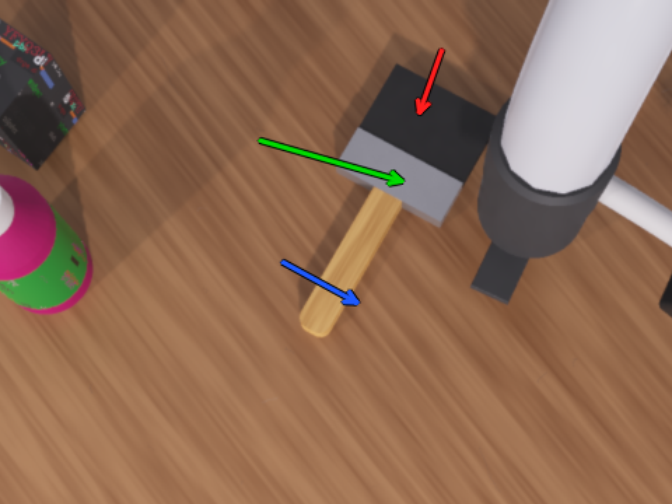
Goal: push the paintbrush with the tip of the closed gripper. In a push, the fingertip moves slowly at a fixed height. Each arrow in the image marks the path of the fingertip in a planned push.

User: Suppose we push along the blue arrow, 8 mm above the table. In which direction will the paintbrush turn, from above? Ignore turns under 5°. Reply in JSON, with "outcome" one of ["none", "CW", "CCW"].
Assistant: {"outcome": "CCW"}
